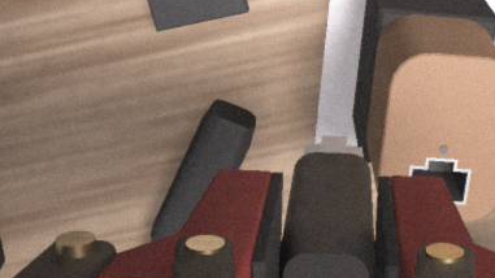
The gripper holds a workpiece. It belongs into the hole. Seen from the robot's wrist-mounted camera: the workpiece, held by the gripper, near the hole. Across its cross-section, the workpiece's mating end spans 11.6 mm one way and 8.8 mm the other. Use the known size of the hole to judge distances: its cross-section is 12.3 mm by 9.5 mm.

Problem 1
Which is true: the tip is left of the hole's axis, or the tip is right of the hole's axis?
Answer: Left

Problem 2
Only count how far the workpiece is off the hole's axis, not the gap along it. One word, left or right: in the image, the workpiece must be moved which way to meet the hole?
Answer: right

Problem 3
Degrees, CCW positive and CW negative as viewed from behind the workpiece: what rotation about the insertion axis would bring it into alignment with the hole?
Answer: -4°

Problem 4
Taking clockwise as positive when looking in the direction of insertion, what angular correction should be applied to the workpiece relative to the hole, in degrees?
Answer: 4°

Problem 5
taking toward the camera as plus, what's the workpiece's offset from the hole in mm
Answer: +16.3 mm

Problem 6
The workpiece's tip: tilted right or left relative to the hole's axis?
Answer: Right

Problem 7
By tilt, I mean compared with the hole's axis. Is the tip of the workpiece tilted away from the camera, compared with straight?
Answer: Yes

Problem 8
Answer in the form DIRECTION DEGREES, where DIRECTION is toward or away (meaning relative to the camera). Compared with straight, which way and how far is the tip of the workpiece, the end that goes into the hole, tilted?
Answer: away 6
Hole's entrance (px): (438, 185)
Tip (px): (333, 161)
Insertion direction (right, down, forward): [-0.09, -0.32, 0.94]
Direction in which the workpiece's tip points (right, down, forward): [-0.02, -0.23, 0.97]

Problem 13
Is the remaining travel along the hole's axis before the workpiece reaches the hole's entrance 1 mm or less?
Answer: No
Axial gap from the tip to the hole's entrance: 10.7 mm
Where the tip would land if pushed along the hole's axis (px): (330, 139)
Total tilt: 7°
